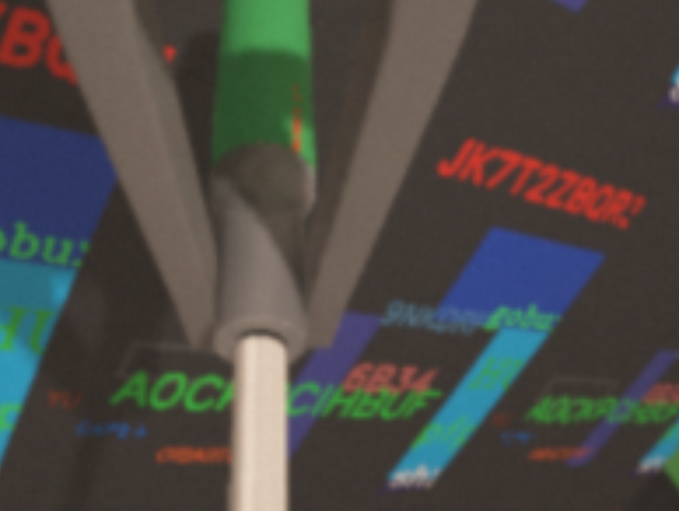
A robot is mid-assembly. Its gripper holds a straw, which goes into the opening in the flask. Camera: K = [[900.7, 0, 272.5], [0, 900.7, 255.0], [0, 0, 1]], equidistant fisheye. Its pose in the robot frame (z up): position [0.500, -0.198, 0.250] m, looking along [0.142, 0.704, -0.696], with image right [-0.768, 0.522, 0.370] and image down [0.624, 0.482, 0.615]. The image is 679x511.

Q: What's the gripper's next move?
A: It's lined up and straight, so push it straight in.

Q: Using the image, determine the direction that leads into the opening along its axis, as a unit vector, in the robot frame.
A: [-0.39, 0.08, -0.92]

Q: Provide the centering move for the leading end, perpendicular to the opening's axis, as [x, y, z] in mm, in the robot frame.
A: [0.0, 0.0, 0.0]

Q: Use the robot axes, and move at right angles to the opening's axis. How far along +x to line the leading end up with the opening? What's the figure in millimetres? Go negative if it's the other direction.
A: 0.0

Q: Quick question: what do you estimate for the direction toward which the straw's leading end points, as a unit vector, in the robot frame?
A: [-0.39, 0.08, -0.92]
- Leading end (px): (259, 351)
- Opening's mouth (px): (259, 345)
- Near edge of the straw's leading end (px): (259, 337)
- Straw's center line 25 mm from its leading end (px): (257, 473)
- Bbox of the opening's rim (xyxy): [231, 329, 287, 360]
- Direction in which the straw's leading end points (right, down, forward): [0.00, -0.77, 0.64]
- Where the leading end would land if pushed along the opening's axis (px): (259, 345)
